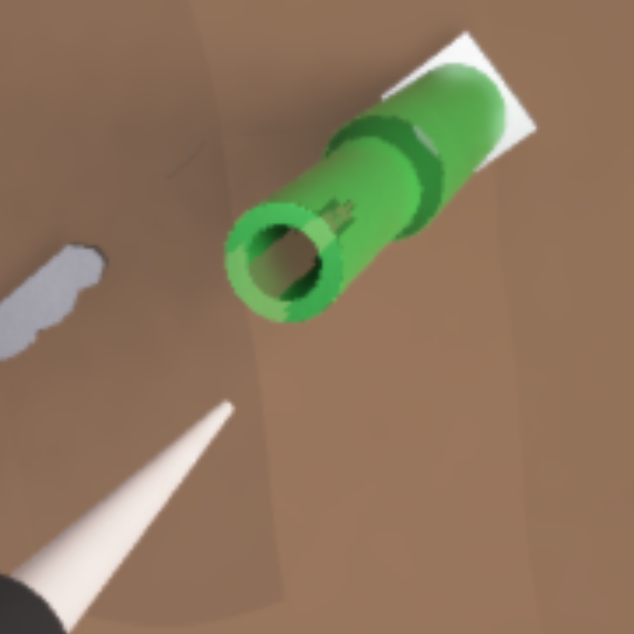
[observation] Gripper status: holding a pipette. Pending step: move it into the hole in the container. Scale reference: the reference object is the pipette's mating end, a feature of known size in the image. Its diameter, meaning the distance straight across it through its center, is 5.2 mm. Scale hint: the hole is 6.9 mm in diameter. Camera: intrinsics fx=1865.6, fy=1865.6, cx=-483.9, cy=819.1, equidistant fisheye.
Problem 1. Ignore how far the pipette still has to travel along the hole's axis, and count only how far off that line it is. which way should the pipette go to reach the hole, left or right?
left
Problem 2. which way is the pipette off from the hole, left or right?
right
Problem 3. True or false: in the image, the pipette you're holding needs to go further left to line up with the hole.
True
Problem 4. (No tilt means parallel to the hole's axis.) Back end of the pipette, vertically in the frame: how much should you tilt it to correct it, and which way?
3°, up
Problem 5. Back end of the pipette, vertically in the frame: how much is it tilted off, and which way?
3°, down
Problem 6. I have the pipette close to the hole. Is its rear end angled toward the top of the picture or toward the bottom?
Bottom
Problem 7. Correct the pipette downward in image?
No
